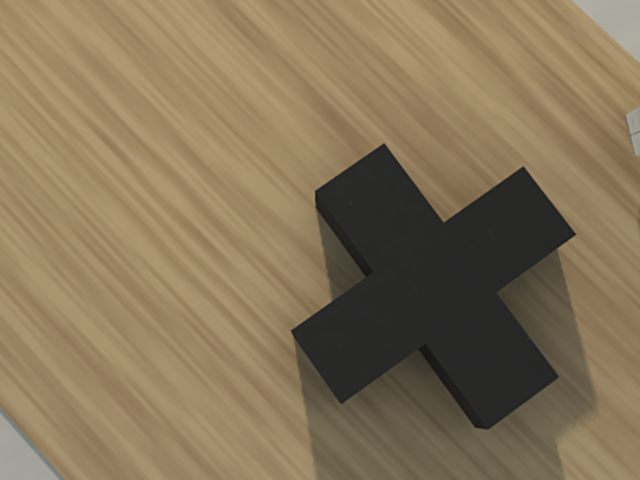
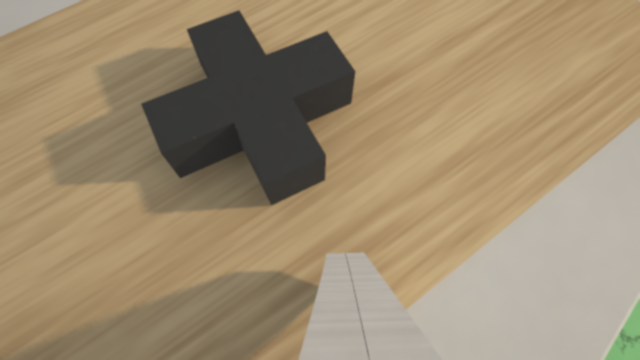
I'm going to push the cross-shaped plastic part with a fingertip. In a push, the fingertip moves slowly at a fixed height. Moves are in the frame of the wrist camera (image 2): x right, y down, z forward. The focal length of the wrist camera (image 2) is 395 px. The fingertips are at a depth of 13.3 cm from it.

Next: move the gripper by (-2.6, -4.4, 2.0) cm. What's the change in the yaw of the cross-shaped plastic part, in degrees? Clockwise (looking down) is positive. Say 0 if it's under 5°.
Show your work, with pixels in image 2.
The push goes from (344, 268) to (274, 143).
In image 2, it goes mostly up.
The center of mass is at (254, 103).
The push's line passes through the center of mass.
Pushing up, through the center of mass, slides it with almost no turn.
Answer: 0

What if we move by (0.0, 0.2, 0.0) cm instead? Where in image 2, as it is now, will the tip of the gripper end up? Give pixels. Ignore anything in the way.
(344, 273)

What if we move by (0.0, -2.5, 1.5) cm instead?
(342, 193)
